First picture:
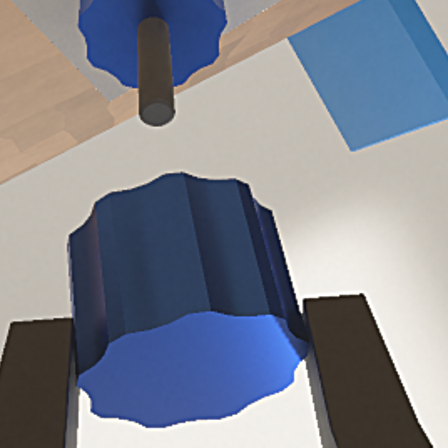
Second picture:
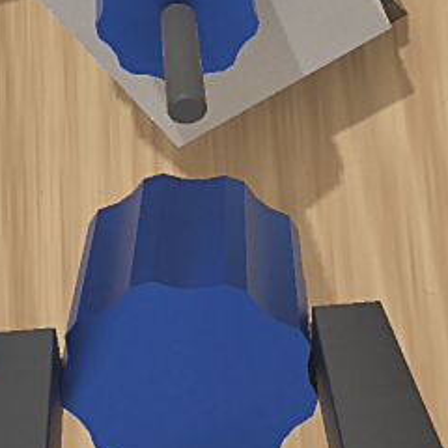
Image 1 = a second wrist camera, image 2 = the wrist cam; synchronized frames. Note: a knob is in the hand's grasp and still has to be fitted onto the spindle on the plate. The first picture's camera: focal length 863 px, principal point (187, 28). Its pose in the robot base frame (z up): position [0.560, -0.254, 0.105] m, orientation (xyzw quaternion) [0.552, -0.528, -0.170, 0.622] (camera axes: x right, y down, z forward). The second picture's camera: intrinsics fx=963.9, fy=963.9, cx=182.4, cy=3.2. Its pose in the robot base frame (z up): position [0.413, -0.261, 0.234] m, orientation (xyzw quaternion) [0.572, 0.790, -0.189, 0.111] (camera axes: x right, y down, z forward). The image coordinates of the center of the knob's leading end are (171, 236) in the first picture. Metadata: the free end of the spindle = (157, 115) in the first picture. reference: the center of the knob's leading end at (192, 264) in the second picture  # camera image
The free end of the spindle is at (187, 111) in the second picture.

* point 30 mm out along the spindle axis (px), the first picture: (163, 242)
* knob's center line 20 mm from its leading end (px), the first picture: (193, 365)
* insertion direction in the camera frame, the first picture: [-0.06, -0.55, 0.83]
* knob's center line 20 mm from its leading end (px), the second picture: (187, 377)
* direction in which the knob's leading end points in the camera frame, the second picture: [0.04, -0.40, 0.91]
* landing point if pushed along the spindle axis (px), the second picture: (179, 120)
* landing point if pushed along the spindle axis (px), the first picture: (163, 106)

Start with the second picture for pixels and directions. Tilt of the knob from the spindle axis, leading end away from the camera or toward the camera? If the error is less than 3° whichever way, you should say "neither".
away

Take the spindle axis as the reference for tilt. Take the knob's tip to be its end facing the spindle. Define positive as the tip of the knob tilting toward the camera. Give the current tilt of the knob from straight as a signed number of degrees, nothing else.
-9

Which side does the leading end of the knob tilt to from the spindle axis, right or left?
right

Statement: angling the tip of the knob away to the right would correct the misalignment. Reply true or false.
false

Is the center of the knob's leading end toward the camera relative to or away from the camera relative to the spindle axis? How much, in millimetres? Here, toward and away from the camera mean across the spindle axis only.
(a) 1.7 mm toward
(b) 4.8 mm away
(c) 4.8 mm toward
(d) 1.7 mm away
d

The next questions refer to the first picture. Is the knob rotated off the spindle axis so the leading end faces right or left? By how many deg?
left, 6°

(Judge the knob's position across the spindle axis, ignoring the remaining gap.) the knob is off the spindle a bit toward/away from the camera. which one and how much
toward, 1.7 mm

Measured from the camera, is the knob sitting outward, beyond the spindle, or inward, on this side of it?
Inward
